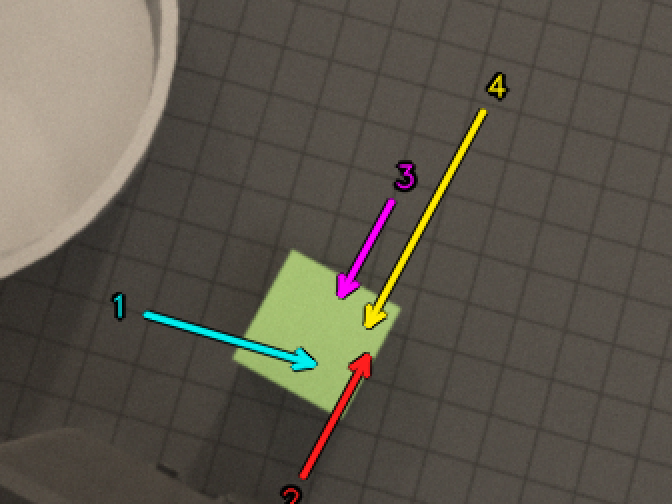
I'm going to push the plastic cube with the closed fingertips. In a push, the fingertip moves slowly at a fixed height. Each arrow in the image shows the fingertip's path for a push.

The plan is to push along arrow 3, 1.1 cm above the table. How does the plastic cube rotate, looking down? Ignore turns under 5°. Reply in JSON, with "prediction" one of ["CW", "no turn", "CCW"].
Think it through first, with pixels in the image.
The push goes from (391, 201) to (341, 294).
In the image, it goes mostly down.
The center of mass is at (319, 334).
The push's line passes through the center of mass.
Pushing down, through the center of mass, slides it with almost no turn.
Answer: {"prediction": "no turn"}
